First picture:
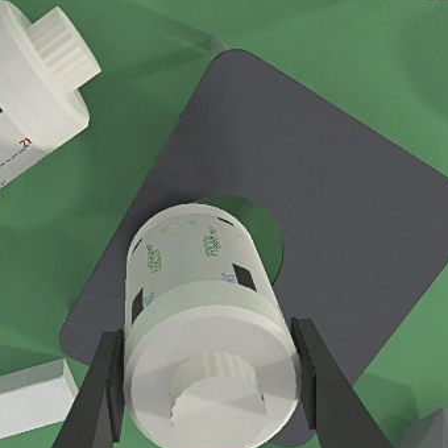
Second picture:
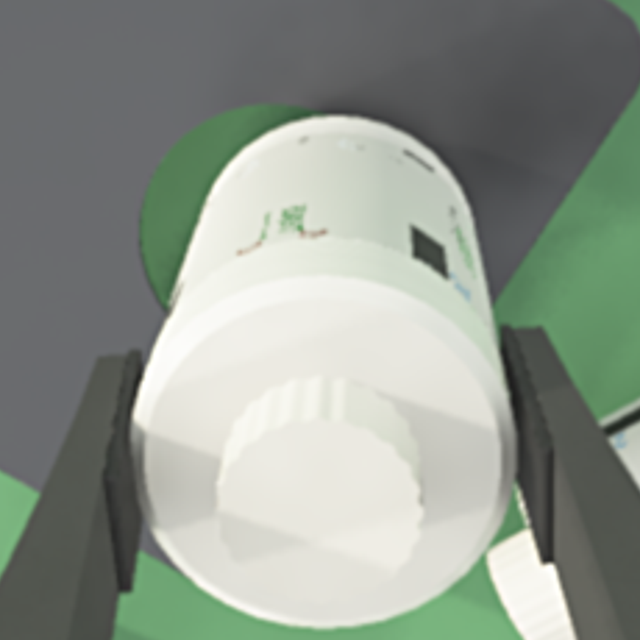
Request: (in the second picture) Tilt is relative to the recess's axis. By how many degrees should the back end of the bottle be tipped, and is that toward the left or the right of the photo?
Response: 3°, toward the left.
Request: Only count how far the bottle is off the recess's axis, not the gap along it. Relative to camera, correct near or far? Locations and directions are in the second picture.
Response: Far
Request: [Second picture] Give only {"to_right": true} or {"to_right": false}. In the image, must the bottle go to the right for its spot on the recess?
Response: {"to_right": false}
